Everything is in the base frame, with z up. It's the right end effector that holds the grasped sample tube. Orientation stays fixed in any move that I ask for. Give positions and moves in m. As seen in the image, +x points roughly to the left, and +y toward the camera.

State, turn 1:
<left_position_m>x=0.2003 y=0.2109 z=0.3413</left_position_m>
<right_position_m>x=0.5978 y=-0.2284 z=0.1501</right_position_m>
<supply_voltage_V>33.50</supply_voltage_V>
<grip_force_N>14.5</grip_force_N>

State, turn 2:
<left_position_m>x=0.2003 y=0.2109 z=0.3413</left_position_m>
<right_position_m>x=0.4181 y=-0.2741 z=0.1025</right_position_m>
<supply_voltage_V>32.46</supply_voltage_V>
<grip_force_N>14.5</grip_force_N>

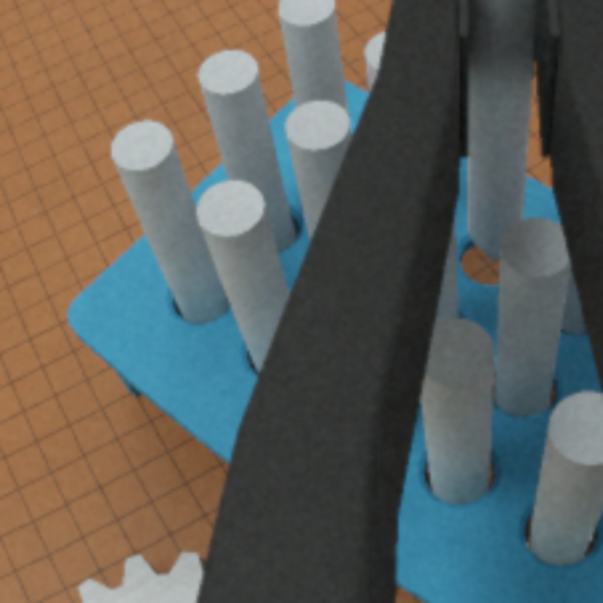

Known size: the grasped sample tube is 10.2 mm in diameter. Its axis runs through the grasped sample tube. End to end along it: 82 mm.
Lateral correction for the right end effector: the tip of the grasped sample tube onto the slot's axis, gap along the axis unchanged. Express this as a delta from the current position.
x=0.0006 y=0.0004 z=0.0000
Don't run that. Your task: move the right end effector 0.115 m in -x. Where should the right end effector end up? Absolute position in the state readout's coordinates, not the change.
x=0.3031 y=-0.2741 z=0.1025
